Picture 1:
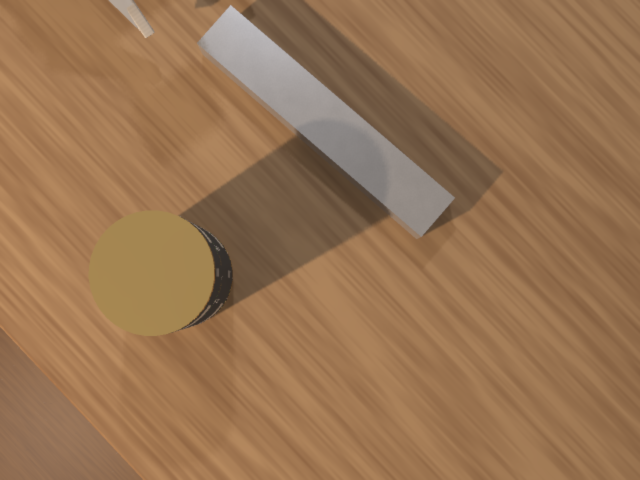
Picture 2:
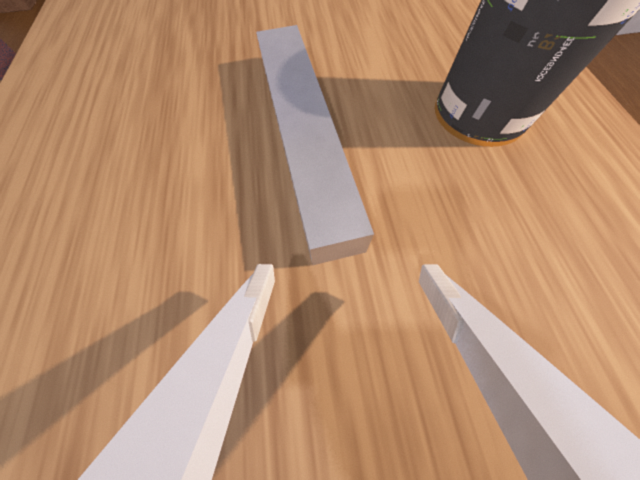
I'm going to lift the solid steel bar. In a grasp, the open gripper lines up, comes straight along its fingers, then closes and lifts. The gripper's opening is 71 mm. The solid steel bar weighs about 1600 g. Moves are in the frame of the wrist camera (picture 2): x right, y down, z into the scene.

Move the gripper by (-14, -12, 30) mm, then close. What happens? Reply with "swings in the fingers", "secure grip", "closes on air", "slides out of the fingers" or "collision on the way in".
swings in the fingers
